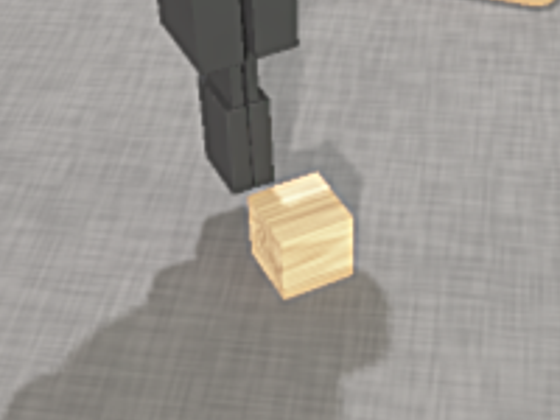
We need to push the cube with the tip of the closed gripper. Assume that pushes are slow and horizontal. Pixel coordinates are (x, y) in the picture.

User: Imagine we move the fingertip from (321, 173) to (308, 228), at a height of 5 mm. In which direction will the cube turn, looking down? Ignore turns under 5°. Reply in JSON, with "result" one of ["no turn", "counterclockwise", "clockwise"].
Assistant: {"result": "clockwise"}
